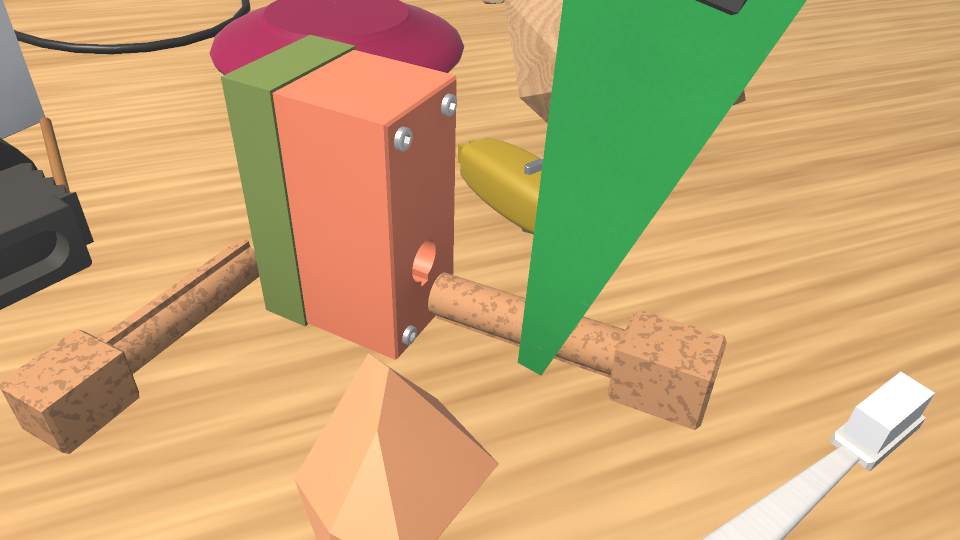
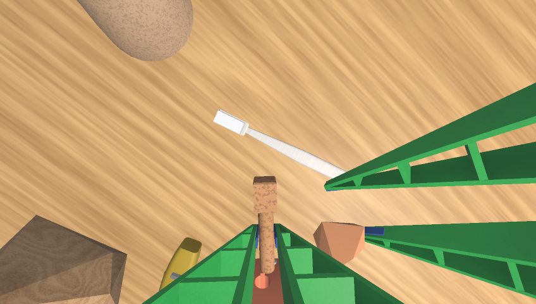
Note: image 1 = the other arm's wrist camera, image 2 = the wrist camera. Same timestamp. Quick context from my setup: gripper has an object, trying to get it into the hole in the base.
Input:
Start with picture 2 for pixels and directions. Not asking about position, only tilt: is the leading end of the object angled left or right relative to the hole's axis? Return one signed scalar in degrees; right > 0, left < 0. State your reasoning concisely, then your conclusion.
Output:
Leading end at [267, 267]
50 mm back along its center line: [265, 208]
If it were straight, that would be at [267, 207]
The difference has a component of 1.9 px left
At about 1.33 px/mm, that's 1.9 / 1.33 = 1.4 mm
Its rear end leans asin(1.4 / 50) = 2° that way, so its leading end points right
=> 2

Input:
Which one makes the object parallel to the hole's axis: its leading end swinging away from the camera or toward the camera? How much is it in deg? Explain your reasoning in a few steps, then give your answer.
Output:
If it were straight, the object would be seen about 49° from end-on
It's seen about 48° from end-on
Its rear end leans 49 - 48 = 1° toward the camera, so its leading end points away from the camera
=> 1° toward

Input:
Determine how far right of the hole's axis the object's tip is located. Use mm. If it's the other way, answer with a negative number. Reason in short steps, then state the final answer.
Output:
Leading end at [267, 267], hole at [262, 281]
Gap along the axis ≈ 6.8 mm
Pushed straight in, it lands at [267, 275]
Its miss has a component of 4.8 px right
Scale that way ≈ 1.28 px/mm
Offset = 4.8 / 1.28 = 3.8 mm
=> 3.8

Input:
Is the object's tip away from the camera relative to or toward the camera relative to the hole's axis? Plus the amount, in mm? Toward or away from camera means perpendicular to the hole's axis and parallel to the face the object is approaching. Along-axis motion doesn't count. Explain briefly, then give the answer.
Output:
Picture 2: leading end at [267, 267], hole at [262, 281]
Picture 1: leading end at [438, 293], hole at [424, 260]
Let g be the gap along the axis, d the offset away from picture 2's camera, and s the offset to the right in picture 2
s ≈ 3.7 mm
In picture 2 it looks 8.9 mm out along the axis: 0.72 g + 0.69 d - 0.01 s = 8.9
In picture 1 it looks 6.9 mm across the axis (down is positive): 0.75 d + 0.66 s = 6.9
Solving: g = 6.7 mm, d = 5.9 mm
=> 5.9 mm away

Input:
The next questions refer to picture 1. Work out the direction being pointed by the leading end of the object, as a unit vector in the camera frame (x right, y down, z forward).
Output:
[-0.90, -0.28, 0.34]

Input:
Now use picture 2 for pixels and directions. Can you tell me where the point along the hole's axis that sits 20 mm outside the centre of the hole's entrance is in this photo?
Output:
[262, 257]

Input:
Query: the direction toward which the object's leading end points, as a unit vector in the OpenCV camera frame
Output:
[0.03, 0.99, 0.17]

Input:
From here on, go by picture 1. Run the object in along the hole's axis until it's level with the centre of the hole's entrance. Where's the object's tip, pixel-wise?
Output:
[417, 285]
